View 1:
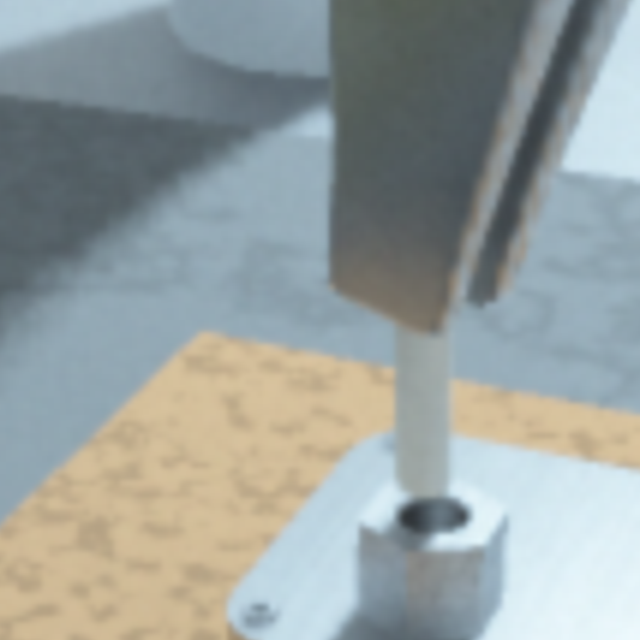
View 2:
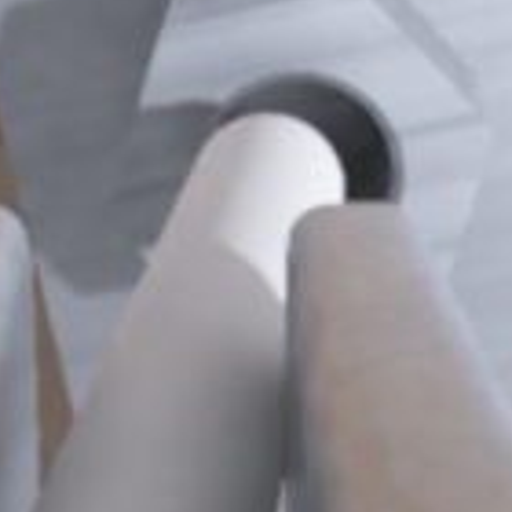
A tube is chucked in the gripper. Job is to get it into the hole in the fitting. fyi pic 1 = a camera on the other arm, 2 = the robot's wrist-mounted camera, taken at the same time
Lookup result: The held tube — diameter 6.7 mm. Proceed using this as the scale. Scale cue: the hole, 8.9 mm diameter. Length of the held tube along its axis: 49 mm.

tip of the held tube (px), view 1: (423, 483)
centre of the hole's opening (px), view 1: (433, 514)
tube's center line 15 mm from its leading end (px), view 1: (423, 380)
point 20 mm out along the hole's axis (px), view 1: (438, 371)
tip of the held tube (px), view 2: (267, 187)
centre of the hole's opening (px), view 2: (299, 174)
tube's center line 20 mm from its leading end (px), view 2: (215, 342)
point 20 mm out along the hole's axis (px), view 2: (299, 310)
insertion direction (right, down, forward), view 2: [0.04, -0.14, 0.99]
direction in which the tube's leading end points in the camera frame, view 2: [0.11, -0.15, 0.98]
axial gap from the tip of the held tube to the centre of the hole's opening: 0.5 cm
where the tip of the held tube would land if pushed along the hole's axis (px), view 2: (269, 159)
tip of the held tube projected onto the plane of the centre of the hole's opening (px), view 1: (422, 517)

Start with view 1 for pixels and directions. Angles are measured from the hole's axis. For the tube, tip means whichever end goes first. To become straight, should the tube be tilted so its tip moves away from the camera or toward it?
It should be tilted so its tip moves toward the camera.

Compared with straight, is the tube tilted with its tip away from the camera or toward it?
It's tilted with its tip away from the camera.

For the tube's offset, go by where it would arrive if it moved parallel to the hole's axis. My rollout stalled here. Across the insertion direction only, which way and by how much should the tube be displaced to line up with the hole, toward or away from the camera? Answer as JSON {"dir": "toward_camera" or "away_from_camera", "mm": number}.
{"dir": "away_from_camera", "mm": 1}

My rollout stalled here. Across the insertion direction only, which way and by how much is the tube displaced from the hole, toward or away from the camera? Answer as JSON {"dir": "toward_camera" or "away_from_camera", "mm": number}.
{"dir": "toward_camera", "mm": 1}

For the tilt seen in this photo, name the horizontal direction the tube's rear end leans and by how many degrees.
Left, 1.6°

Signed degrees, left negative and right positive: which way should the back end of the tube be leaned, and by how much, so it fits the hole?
+1.6°

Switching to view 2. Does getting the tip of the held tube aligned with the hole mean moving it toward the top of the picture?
no

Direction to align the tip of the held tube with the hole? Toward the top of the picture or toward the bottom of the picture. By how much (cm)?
0.1 cm down
